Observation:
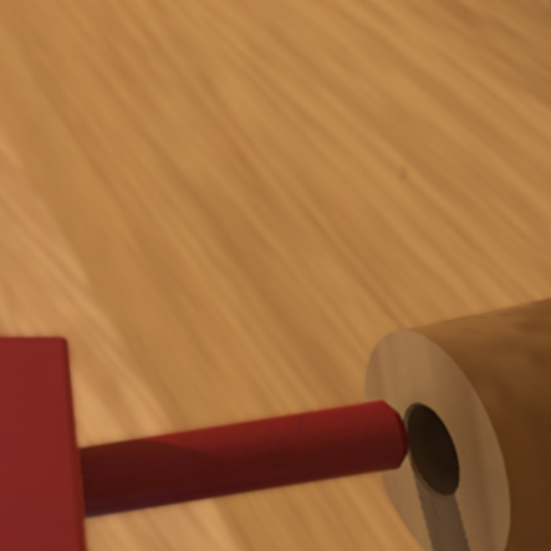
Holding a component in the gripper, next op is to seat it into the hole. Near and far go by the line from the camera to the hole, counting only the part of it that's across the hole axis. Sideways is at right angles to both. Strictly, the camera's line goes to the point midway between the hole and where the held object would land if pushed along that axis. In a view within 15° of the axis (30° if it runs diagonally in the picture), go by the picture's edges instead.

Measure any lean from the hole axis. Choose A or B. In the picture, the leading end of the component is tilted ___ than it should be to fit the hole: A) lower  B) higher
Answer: A

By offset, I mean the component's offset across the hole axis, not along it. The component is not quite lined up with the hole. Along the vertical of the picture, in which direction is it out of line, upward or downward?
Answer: Upward

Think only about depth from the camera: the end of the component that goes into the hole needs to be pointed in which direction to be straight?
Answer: Away from the camera

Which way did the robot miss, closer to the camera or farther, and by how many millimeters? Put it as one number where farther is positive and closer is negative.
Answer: +0.8 mm

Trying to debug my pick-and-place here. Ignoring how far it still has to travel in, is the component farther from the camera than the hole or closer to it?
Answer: Farther
